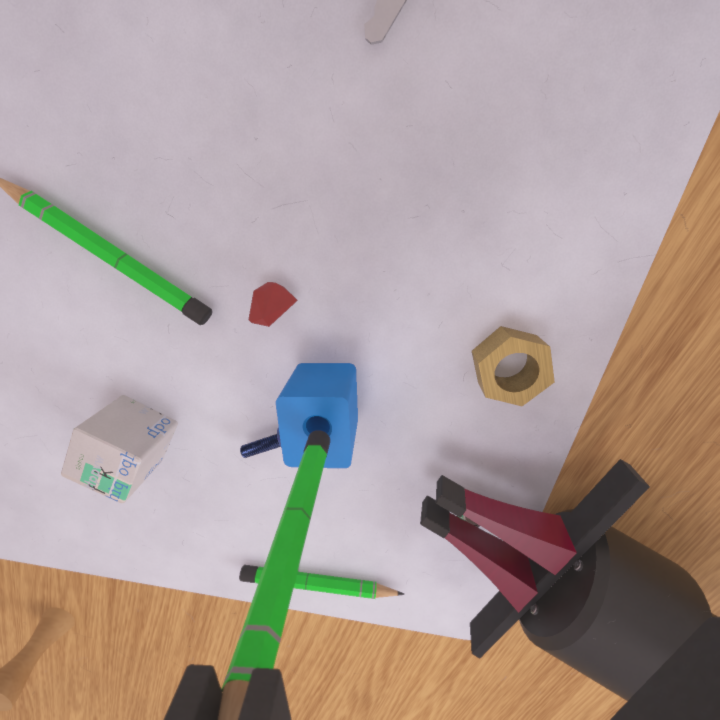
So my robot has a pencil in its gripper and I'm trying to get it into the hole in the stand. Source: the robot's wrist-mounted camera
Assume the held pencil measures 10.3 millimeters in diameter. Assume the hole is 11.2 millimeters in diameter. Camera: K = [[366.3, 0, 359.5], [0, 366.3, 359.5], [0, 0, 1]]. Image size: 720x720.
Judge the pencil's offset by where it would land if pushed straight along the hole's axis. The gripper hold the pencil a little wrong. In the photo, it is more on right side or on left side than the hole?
Right side
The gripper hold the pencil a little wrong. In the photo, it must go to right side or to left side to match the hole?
Left side
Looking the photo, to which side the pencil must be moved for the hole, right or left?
Left
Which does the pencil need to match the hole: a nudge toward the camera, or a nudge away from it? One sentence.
It needs a nudge toward the camera.
